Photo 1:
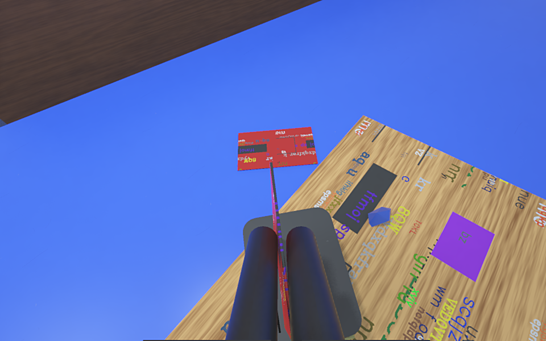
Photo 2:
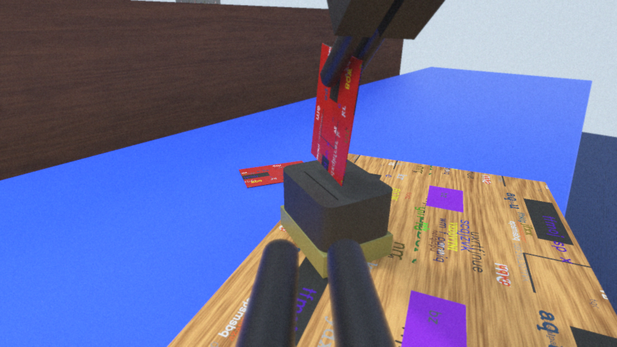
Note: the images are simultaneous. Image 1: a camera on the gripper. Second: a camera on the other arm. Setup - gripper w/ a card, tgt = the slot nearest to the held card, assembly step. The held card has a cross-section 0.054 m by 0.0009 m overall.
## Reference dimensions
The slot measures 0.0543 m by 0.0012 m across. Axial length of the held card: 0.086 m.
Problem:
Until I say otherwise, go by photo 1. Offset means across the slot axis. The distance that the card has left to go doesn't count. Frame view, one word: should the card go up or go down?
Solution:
down
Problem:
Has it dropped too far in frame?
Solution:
No
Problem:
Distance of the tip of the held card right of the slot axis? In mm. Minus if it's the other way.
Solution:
5
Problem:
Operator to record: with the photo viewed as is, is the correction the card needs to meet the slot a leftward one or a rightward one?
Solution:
Leftward
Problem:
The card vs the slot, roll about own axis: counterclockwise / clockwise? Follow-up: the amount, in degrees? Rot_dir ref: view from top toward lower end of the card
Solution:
clockwise, 3°
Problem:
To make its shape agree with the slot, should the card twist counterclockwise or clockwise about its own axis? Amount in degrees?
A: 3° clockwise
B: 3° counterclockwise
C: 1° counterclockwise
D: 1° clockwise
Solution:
B
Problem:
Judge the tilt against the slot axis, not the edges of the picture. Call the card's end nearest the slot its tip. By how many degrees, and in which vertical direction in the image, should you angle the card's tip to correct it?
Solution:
7° down
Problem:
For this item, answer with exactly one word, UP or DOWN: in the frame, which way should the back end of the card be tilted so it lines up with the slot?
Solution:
UP
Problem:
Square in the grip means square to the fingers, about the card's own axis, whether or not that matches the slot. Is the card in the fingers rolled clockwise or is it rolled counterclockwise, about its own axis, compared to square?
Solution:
counterclockwise
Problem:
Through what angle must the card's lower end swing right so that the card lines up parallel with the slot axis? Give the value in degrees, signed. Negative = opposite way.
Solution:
3
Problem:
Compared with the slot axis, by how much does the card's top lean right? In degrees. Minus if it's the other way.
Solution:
3
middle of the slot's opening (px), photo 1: [272, 282]
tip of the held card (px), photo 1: [279, 274]
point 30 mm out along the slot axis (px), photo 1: [268, 269]
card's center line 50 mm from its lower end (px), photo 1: [279, 258]
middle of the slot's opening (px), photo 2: [319, 184]
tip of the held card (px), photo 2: [325, 168]
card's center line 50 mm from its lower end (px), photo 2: [333, 105]
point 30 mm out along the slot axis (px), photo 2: [320, 148]
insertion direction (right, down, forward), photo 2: [-0.01, 0.91, 0.42]
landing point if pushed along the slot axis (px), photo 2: [325, 182]
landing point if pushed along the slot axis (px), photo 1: [280, 279]
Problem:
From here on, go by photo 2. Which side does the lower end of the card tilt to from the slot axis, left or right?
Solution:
left
